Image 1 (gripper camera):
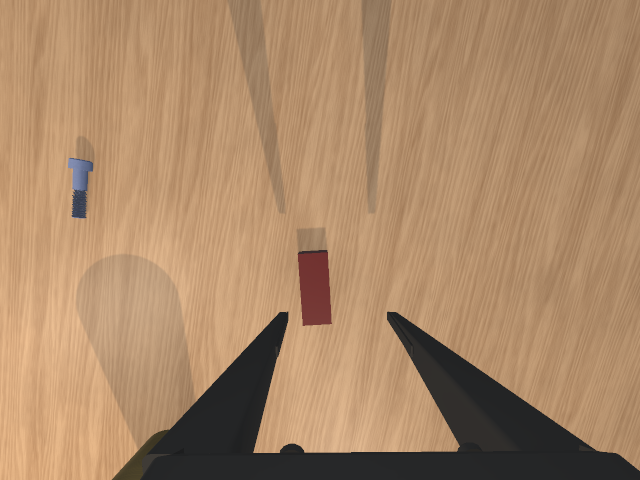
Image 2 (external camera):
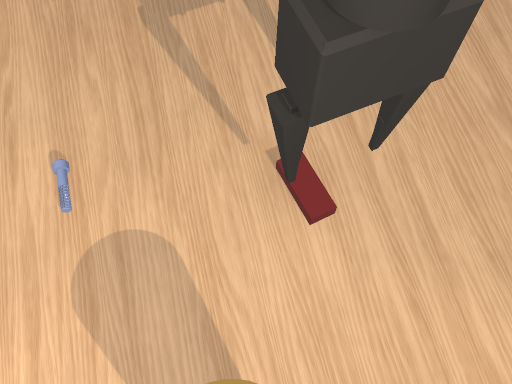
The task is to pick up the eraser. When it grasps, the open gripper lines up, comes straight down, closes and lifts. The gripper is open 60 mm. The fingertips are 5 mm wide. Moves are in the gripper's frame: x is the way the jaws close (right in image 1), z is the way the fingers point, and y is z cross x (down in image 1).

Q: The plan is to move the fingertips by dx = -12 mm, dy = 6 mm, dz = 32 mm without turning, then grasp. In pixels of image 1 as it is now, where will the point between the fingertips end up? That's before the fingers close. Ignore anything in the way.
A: [318, 305]

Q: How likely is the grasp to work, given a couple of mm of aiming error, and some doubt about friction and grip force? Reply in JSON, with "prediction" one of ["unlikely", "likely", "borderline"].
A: {"prediction": "borderline"}
